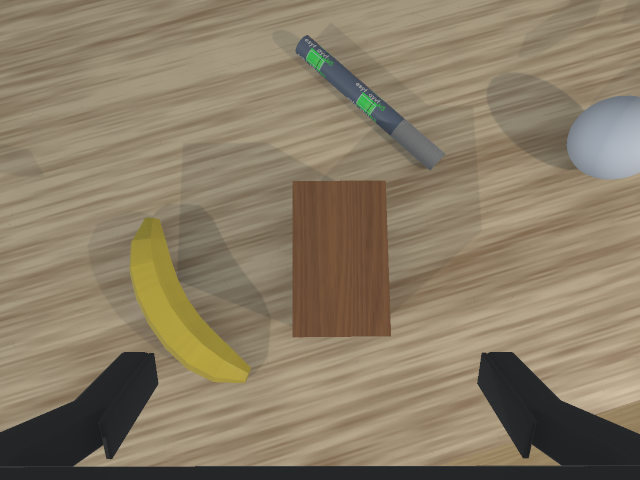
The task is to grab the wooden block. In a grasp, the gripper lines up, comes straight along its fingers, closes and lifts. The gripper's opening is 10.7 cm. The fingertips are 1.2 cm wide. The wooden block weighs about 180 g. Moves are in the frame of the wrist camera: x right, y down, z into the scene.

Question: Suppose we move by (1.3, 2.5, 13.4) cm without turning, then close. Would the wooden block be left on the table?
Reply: Yes
